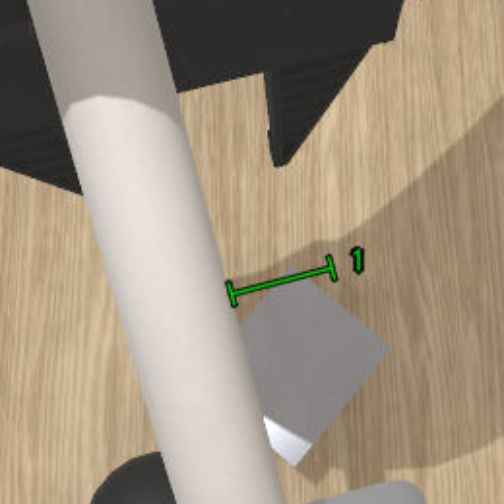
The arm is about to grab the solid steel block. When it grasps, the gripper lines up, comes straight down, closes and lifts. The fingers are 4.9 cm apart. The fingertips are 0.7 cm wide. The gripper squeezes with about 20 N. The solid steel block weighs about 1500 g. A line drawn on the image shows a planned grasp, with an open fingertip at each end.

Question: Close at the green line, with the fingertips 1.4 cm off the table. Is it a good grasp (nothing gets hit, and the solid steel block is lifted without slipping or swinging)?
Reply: No.
